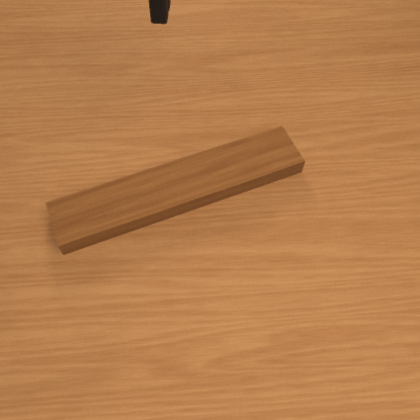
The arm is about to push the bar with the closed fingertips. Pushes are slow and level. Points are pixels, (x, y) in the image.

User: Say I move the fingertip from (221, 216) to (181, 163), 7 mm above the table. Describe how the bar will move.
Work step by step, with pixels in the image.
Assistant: In the image, it goes mostly up.
The center of mass is at (179, 186).
The push's line passes right of the center of mass.
Pushing up, right of the center of mass, turns it counterclockwise.
Answer: It slides, and turns counterclockwise by about 25° (seen from above).
